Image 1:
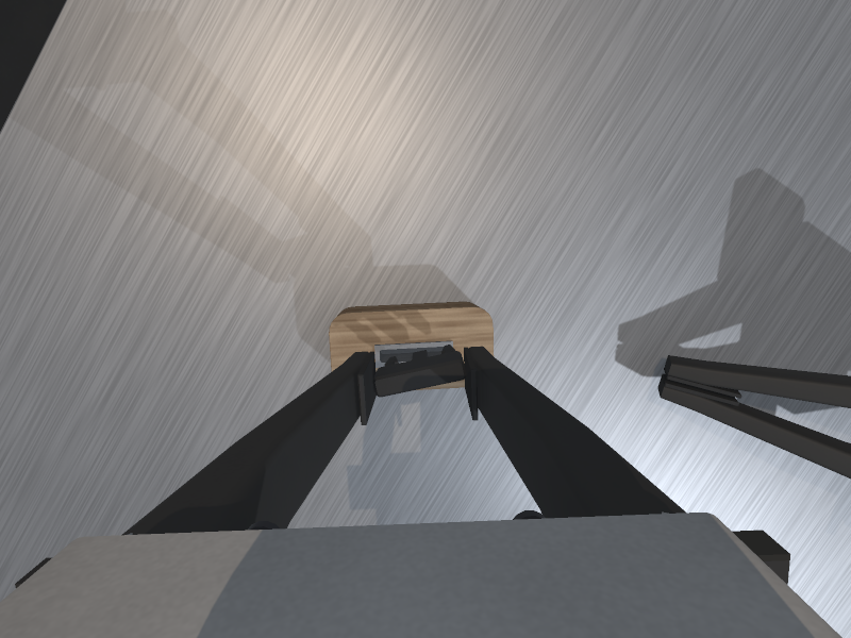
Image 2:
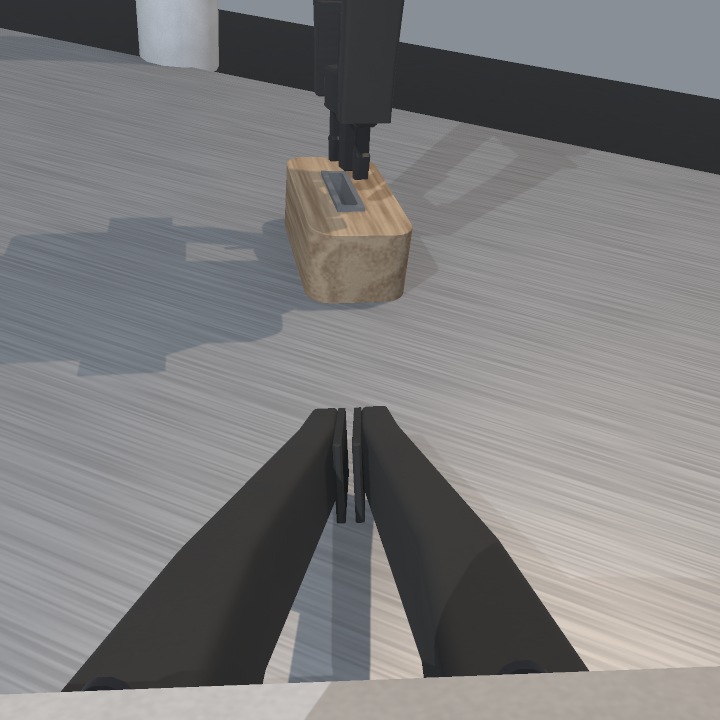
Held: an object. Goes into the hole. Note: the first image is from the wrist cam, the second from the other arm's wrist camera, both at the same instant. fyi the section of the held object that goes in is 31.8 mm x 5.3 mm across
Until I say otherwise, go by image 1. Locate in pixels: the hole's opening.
(414, 354)
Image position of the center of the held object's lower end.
(421, 356)
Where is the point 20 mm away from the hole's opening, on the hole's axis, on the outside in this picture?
(416, 364)
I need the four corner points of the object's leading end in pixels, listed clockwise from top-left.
(389, 357), (450, 344), (452, 355), (391, 368)
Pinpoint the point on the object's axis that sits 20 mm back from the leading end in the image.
(420, 368)
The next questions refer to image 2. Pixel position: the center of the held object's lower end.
(347, 168)
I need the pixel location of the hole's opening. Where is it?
(342, 188)
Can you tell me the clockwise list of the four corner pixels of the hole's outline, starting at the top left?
(327, 172), (342, 172), (358, 204), (342, 204)
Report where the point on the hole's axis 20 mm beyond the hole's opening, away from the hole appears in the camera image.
(346, 138)
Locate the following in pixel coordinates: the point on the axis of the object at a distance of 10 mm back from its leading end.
(348, 143)
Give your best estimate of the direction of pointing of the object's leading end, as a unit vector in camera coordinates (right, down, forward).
[-0.04, 0.86, 0.51]
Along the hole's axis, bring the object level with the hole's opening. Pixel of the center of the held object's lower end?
(345, 190)
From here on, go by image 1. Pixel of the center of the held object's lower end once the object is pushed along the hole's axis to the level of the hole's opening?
(419, 352)
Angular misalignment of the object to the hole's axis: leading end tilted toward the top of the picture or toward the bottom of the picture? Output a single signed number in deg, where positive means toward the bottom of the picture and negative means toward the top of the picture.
-2
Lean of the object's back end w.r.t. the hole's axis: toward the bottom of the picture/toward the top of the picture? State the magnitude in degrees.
2° down
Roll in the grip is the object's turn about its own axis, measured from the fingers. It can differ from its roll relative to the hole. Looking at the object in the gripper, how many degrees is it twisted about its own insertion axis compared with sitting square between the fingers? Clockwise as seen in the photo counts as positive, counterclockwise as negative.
-10°
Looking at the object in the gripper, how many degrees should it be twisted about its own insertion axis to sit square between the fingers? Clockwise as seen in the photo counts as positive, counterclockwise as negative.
10°
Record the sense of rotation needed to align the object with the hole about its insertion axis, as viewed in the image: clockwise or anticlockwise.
clockwise
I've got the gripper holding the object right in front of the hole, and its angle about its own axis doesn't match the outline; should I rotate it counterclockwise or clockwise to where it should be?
Rotate it 10° clockwise.
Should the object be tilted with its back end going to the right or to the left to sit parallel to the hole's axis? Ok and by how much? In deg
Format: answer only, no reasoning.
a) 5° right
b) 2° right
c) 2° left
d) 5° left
a
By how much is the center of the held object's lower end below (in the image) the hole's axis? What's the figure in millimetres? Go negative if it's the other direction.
-1.0
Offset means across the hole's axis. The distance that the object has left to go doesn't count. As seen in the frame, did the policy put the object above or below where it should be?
Above
